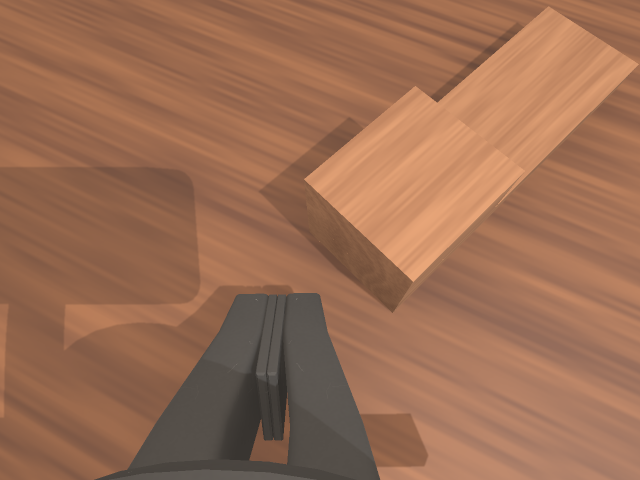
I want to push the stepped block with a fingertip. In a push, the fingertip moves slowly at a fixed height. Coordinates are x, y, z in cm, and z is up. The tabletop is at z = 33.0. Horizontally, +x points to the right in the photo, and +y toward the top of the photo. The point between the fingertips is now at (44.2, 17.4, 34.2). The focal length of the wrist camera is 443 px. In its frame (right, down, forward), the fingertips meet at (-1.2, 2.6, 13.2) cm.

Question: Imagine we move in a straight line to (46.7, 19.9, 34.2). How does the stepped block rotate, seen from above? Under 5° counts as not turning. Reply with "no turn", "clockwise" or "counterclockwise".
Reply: no turn

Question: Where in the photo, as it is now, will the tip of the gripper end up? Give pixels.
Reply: (361, 247)

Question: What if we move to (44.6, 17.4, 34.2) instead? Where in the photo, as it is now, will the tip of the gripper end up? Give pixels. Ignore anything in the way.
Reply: (291, 325)
